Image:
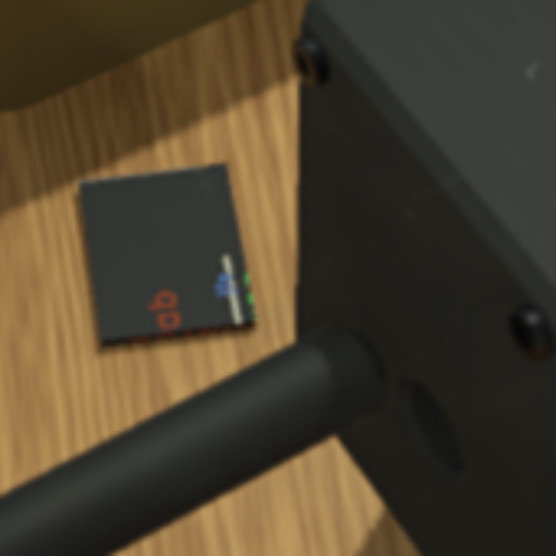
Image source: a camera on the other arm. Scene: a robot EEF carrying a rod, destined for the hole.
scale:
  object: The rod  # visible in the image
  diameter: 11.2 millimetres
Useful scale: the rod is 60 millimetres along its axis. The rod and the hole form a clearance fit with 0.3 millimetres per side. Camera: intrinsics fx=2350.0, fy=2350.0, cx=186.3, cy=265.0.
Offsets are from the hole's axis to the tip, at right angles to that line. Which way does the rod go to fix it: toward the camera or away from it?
Away from the camera, 14 mm.
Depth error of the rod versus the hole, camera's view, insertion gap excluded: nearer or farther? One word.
nearer
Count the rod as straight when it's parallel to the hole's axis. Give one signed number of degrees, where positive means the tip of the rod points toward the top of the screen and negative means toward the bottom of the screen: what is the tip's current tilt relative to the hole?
2
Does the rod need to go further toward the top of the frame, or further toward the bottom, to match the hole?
Further toward the bottom
